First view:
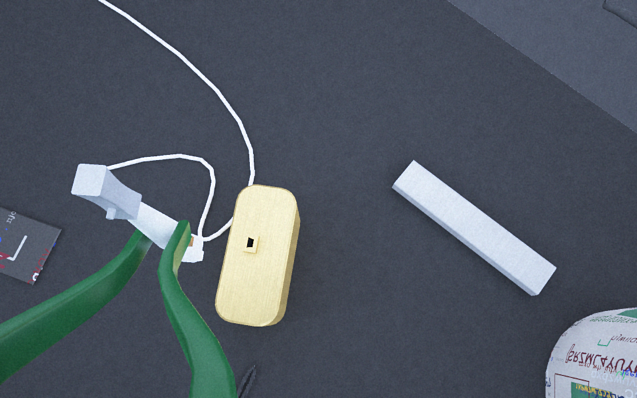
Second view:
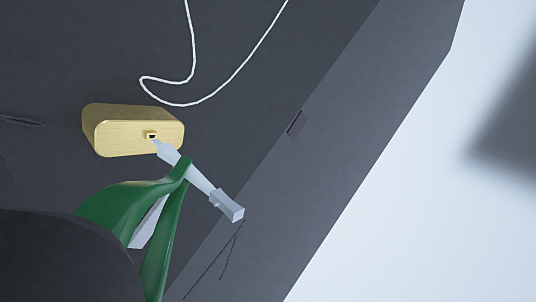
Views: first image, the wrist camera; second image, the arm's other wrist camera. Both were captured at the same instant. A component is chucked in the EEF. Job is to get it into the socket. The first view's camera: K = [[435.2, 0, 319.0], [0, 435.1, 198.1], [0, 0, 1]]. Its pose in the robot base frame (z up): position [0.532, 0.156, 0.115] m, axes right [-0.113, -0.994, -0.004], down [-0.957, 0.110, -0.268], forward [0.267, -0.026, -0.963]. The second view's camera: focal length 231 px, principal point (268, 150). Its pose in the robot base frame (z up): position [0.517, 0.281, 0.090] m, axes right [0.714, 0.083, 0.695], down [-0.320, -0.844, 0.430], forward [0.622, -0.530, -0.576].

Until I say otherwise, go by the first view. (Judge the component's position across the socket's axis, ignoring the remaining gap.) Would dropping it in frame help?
No
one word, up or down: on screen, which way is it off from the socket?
down
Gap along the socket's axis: 33 mm
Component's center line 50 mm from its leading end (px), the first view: (152, 223)
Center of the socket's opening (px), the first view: (250, 242)
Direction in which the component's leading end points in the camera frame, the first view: [0.00, 0.31, 0.95]
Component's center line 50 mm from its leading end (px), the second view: (196, 178)
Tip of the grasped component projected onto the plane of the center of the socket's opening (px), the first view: (219, 266)
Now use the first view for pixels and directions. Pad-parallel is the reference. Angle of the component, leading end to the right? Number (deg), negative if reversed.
0
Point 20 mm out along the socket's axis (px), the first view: (242, 234)
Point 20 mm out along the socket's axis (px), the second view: (163, 147)
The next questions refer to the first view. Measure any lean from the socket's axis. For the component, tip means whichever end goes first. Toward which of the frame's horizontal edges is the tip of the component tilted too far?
Toward the bottom edge
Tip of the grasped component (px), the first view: (199, 255)
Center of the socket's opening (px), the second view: (152, 136)
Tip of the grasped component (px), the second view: (154, 140)
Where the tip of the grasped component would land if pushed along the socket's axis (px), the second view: (135, 122)
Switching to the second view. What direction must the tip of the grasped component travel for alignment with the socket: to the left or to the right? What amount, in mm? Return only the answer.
Right, 7 mm
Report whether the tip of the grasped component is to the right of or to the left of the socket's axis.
Left
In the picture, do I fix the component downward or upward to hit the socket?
Fix it downward in the picture.
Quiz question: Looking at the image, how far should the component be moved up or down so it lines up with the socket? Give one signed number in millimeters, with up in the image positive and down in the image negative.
-16 mm
